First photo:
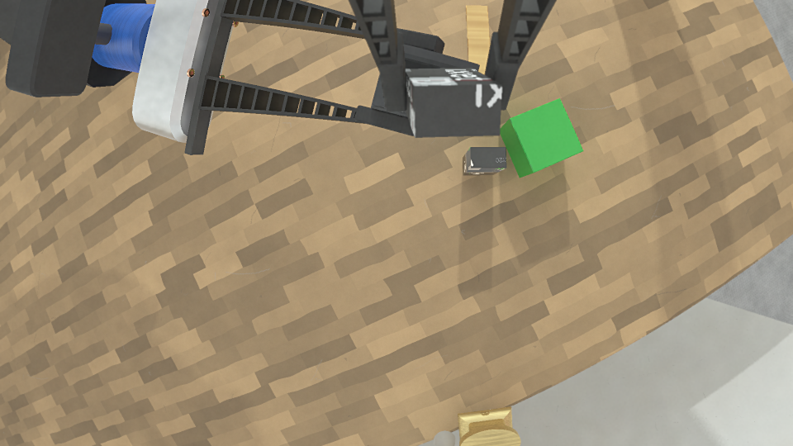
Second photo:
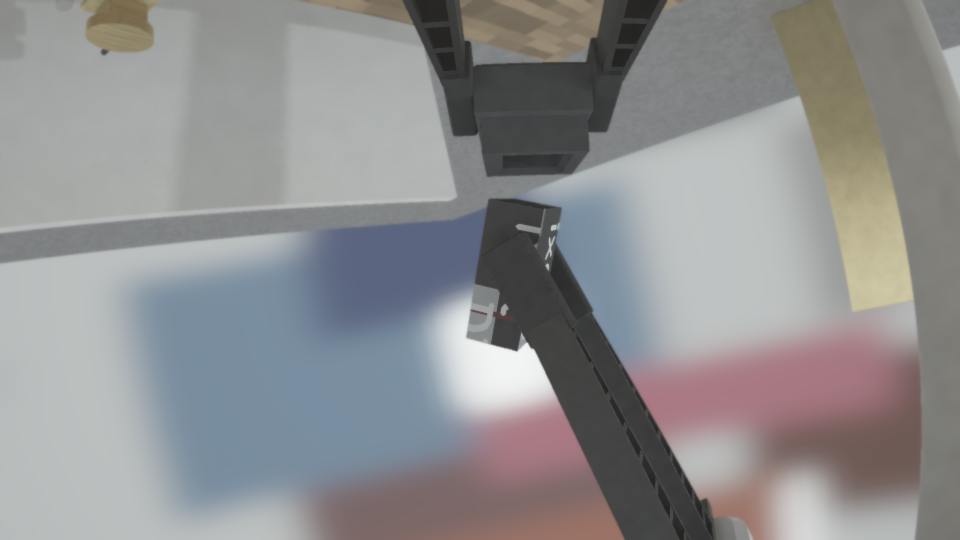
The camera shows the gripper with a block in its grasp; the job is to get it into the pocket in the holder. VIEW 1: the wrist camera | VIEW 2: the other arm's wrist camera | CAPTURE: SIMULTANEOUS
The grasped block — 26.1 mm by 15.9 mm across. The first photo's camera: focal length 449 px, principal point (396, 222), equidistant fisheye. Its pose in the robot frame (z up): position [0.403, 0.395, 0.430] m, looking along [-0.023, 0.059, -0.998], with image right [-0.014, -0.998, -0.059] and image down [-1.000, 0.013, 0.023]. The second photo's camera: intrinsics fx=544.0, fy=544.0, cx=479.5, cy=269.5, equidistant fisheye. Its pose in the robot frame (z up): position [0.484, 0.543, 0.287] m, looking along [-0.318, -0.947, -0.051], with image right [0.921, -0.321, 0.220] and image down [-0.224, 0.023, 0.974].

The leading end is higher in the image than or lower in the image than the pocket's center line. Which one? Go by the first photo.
lower
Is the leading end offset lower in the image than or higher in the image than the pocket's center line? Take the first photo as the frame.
lower
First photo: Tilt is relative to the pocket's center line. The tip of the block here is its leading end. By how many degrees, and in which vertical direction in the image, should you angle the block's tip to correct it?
14° down
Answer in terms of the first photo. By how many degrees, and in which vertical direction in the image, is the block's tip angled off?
14° up
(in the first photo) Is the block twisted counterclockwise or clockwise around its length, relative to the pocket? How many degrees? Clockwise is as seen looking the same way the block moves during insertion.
counterclockwise, 16°
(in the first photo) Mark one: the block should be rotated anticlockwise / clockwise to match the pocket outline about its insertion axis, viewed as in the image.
clockwise
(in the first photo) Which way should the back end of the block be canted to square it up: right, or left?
It should be canted left.
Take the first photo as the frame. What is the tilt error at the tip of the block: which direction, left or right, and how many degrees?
Left, 6°
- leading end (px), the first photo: (438, 88)
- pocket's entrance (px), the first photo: (425, 83)
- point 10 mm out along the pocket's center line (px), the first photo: (425, 81)
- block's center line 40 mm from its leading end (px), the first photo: (458, 110)
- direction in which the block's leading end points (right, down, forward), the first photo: [-0.05, -0.44, 0.89]
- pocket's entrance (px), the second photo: (532, 165)
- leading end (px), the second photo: (527, 203)
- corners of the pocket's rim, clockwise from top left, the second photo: (502, 156), (567, 155), (557, 172), (502, 173)
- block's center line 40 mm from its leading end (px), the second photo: (504, 332)
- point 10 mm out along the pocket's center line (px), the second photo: (533, 199)
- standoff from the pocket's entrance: 10.3 mm
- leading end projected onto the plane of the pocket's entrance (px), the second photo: (526, 168)
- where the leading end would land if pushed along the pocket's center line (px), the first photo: (437, 90)
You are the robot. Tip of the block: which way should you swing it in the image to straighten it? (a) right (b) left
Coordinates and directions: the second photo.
b
